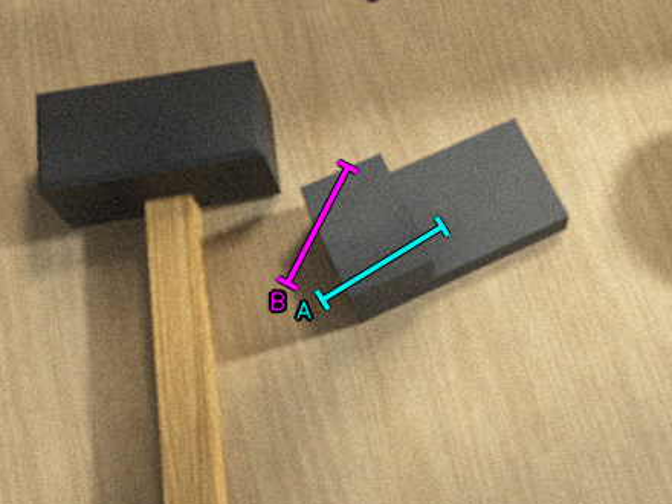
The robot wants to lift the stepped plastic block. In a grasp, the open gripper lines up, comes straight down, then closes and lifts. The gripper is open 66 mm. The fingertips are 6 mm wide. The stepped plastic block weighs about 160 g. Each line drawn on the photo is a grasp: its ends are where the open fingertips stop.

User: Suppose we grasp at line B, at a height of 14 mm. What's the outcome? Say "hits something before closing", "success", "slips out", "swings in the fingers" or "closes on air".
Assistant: slips out
